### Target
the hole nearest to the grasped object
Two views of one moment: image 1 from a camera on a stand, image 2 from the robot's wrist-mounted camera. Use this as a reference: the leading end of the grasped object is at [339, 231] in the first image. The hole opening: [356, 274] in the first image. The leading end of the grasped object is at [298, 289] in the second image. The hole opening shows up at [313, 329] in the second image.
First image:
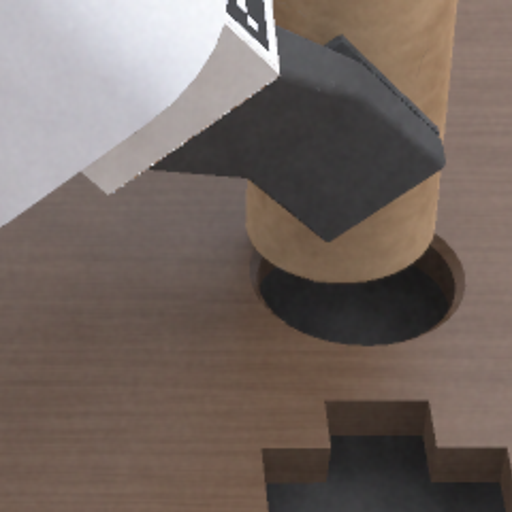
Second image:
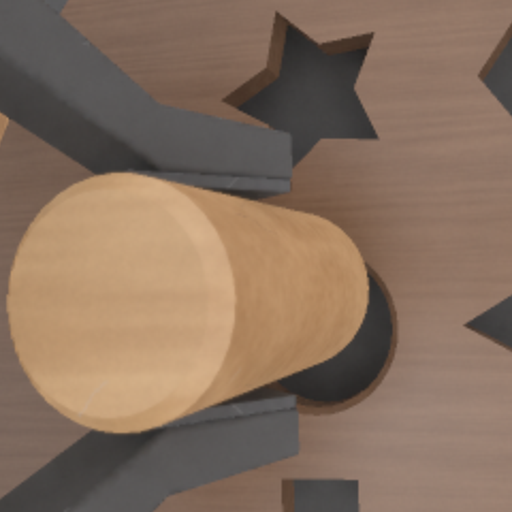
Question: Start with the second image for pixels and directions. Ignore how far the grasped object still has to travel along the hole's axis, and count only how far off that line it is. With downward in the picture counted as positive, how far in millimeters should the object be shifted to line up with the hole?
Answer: +7.8 mm

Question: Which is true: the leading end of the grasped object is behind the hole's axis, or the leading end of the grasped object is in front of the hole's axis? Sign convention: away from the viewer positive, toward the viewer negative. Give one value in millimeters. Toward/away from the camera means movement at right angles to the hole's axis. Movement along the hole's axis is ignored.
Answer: 1.2

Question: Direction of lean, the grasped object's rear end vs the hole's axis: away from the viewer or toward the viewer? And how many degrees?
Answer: Away, 3°

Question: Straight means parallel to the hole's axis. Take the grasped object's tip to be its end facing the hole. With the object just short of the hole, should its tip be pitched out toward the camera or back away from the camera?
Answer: Back away from the camera

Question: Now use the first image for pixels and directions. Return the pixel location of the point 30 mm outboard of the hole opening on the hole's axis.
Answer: [378, 114]

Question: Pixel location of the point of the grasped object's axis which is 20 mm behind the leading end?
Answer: [346, 127]

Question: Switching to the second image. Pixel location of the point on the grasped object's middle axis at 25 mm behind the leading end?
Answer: [237, 293]

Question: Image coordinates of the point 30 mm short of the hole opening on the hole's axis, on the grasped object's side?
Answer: [252, 344]

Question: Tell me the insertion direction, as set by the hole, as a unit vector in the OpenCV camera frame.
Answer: [0.19, 0.03, 0.98]

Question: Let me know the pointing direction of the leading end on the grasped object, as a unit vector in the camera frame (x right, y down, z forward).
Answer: [0.24, 0.02, 0.97]

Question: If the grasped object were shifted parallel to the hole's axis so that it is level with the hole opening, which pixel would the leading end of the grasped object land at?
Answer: [301, 289]

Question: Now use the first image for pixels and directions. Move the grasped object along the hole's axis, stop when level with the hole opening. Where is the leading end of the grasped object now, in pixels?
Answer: [337, 242]

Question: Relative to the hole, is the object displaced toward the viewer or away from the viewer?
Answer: Away from the viewer

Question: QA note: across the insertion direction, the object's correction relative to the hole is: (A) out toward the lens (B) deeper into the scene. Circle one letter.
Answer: A
